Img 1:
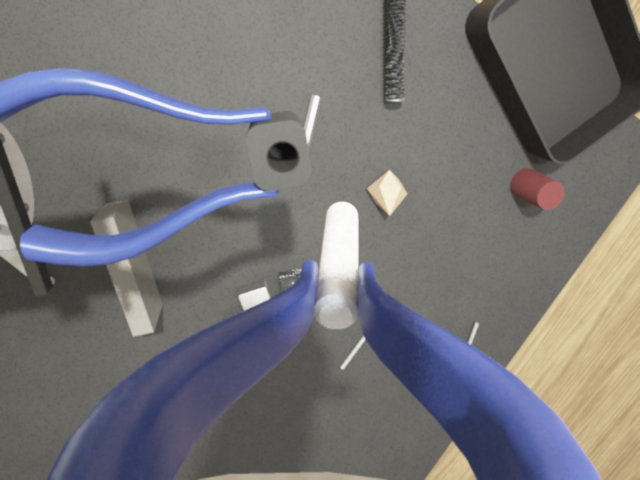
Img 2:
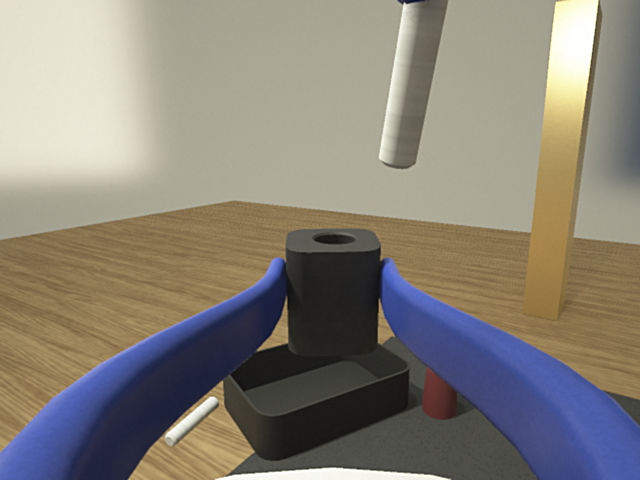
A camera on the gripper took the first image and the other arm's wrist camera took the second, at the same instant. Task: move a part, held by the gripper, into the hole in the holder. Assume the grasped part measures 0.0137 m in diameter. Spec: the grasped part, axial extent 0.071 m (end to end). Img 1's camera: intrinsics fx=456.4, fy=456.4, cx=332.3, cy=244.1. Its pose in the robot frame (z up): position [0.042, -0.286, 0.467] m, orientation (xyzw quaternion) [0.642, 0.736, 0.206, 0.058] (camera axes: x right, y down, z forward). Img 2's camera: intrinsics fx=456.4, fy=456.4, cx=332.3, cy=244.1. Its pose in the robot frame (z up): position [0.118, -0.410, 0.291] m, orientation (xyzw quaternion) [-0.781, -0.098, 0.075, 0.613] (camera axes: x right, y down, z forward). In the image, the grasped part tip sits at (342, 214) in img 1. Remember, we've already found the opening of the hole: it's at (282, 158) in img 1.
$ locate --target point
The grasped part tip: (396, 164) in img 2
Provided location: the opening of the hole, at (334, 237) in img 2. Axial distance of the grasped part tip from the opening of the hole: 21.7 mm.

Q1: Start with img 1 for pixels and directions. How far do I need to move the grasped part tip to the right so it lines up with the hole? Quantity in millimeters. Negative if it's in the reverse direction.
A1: -17.8

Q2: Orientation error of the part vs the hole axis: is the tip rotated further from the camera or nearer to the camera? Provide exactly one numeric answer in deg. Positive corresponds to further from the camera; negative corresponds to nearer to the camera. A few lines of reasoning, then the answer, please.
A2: If it were straight, the part would be seen about 21° from end-on
It's seen about 26° from end-on
Its rear end leans 26 - 21 = 5° further from the camera, so its tip points nearer to the camera
Answer: -5

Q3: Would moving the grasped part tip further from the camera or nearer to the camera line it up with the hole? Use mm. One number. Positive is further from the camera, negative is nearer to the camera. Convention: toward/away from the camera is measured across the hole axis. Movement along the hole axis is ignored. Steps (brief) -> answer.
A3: Img 1: tip at (342, 214), hole at (282, 158)
Img 2: tip at (396, 164), hole at (334, 237)
Let g be the gap along the axis, d the offset away from img 1's camera, and s the offset to the right in img 1
s ≈ 17.8 mm
In img 1 it looks 27.1 mm out along the axis: 0.21 g + 0.96 d - 0.19 s = 27.1
In img 2 it looks 27.3 mm out along the axis: 0.96 g + 0.06 d + 0.27 s = 27.3
Solving: g = 21.7 mm, d = 27.0 mm
Answer: -27.0

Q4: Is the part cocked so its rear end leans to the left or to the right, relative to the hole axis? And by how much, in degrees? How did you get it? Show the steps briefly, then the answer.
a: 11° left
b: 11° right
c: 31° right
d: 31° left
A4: Tip at (342, 214)
50 mm back along its center line: (338, 278)
If it were straight, that would be at (363, 262)
The difference has a component of 28.8 px to the left
At about 2.91 px/mm, that's 28.8 / 2.91 = 9.9 mm
Its rear end leans asin(9.9 / 50) = 11° that way, so its tip points to the right
Answer: a

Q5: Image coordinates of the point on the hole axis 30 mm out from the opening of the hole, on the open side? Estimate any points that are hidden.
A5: (284, 173)

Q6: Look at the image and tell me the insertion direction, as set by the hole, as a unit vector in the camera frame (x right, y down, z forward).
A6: [-0.13, -0.38, 0.91]

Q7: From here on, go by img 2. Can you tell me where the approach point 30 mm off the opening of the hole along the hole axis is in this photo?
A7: (335, 147)

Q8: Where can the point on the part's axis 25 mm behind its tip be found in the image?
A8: (409, 95)

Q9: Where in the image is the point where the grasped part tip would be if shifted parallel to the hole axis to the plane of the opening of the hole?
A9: (394, 221)

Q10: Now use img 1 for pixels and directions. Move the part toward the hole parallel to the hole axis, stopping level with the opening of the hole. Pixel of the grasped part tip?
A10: (335, 200)
